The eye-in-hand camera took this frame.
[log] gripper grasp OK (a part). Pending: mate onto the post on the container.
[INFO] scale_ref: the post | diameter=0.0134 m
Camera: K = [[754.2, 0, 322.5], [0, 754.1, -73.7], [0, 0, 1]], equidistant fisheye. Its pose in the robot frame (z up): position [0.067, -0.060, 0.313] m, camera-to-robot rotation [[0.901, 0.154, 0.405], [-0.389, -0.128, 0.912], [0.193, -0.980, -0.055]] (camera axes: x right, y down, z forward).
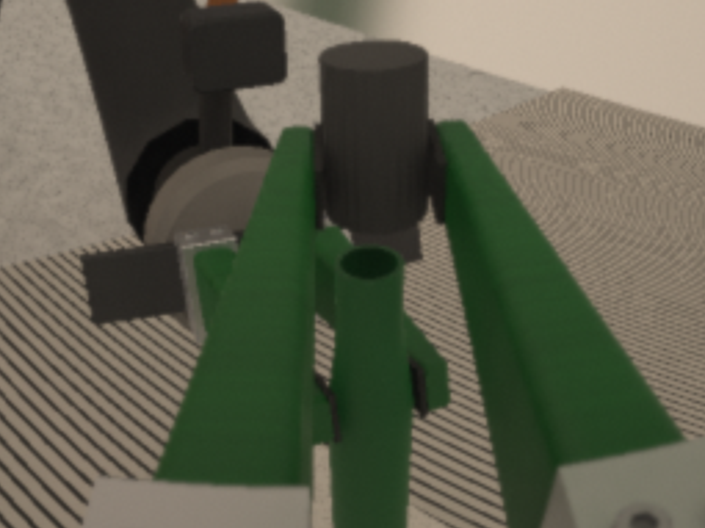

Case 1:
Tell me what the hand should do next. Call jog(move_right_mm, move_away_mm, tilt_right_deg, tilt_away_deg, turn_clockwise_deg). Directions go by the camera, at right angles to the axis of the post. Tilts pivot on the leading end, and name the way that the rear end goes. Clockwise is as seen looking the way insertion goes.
jog(-1.5, 0.0, 1, -2, 0)

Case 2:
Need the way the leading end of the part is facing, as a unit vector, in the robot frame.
[0.24, -0.04, -0.97]

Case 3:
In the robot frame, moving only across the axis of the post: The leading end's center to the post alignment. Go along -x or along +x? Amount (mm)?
-x, 1.3 mm

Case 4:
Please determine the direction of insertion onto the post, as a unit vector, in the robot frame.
[0.24, 0.00, -0.97]

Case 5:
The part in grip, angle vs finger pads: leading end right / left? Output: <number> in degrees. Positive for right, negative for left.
0
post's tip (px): (369, 262)
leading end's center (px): (377, 209)
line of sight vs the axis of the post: 56°
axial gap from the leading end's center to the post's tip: 11.9 mm
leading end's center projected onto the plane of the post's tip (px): (377, 262)
